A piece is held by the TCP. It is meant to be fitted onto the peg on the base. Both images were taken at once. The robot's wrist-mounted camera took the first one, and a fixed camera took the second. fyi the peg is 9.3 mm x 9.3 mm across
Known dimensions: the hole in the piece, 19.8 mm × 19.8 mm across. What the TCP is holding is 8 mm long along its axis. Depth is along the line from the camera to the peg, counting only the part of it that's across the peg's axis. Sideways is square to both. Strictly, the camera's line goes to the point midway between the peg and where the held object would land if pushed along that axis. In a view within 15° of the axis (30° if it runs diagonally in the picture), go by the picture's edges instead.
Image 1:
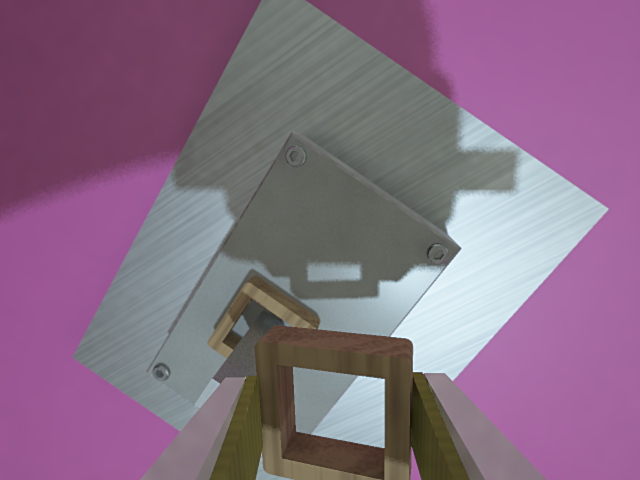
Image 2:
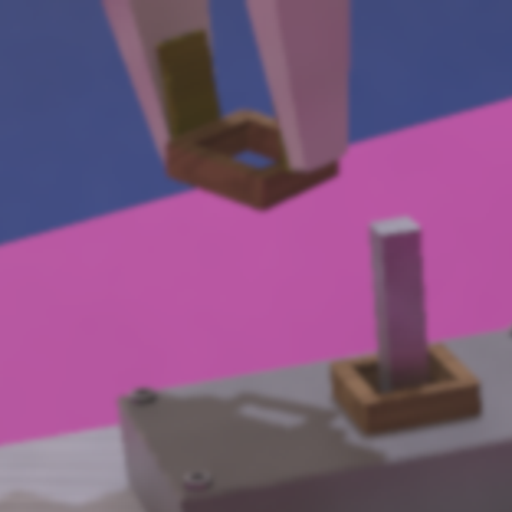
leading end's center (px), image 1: (340, 396)
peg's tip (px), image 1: (218, 402)
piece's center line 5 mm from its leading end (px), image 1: (333, 412)
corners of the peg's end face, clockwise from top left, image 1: (212, 378), (243, 400), (225, 426), (194, 404)
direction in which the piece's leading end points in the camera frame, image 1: [0.29, -0.19, 0.94]
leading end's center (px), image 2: (253, 176)
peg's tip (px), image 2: (394, 225)
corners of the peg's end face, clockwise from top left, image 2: (368, 222), (407, 216), (421, 228), (381, 234)
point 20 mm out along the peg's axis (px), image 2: (388, 135)
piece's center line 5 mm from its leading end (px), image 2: (253, 154)
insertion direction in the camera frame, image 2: [0.05, 0.85, 0.53]
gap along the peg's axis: 9.8 mm
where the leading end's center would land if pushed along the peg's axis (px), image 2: (257, 219)
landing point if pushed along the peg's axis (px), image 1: (344, 369)
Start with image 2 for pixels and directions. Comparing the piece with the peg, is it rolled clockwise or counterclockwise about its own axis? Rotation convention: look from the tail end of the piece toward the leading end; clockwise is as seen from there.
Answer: counterclockwise
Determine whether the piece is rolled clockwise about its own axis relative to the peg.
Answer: no
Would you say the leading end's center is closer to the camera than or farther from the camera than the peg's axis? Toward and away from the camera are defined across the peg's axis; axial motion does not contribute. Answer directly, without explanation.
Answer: farther
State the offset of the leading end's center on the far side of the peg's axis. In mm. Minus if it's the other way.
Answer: 11.4
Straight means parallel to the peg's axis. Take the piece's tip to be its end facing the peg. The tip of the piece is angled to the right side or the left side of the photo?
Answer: It is angled to the left side.
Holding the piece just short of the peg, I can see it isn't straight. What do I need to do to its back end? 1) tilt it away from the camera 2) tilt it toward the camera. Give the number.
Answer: 1
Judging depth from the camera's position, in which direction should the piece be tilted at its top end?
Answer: Away from the camera's position
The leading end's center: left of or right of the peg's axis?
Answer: left
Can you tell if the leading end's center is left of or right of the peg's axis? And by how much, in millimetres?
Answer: 30.4 mm left
